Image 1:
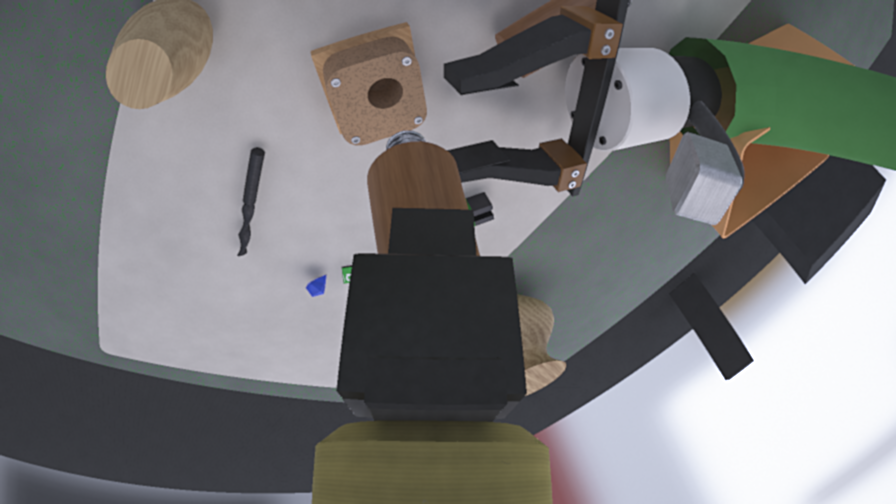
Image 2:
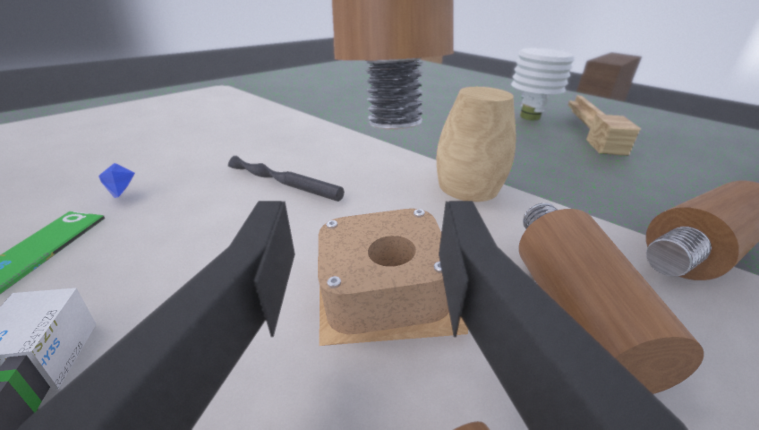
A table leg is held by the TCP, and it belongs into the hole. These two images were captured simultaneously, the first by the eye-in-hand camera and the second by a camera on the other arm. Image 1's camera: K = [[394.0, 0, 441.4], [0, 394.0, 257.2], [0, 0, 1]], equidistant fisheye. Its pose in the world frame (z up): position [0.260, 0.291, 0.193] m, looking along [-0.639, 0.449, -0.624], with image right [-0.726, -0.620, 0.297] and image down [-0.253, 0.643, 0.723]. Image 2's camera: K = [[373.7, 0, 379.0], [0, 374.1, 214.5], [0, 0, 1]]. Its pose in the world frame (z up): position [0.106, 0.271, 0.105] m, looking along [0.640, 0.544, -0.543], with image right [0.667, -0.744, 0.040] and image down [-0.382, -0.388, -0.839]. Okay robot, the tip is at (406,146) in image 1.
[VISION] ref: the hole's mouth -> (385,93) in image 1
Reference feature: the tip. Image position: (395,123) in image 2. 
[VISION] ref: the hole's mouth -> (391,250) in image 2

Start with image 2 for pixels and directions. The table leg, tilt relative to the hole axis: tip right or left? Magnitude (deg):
Left, 1°
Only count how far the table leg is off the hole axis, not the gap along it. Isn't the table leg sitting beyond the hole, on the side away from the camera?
Yes
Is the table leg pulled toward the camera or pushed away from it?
pushed
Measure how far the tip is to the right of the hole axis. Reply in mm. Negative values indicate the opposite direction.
4
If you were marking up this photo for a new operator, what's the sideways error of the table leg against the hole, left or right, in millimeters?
Right, 4 mm
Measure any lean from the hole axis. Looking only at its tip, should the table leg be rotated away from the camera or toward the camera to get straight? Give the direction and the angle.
Away from the camera, 7°
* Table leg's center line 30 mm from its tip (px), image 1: (417,201)
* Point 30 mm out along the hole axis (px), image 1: (400,129)
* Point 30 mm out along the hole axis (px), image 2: (386,175)
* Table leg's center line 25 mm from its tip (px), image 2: (392,27)
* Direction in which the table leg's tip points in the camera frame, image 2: [0.05, 0.90, 0.44]
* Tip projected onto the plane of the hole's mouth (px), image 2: (401,247)
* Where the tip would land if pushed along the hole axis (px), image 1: (381,87)
